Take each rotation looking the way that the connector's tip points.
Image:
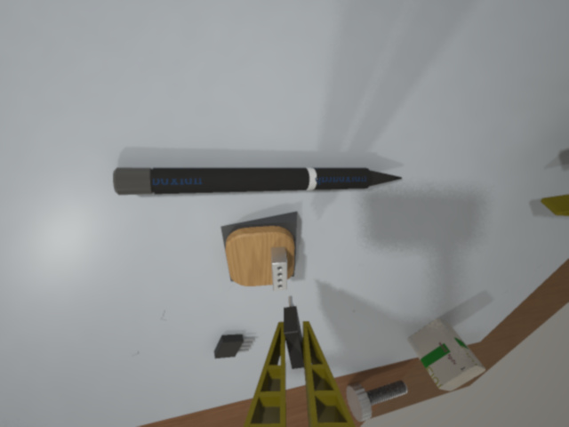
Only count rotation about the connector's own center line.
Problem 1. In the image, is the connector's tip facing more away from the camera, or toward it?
away
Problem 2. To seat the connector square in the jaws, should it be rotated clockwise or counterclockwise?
clockwise
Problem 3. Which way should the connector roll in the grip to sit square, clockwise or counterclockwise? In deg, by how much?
clockwise, 9°
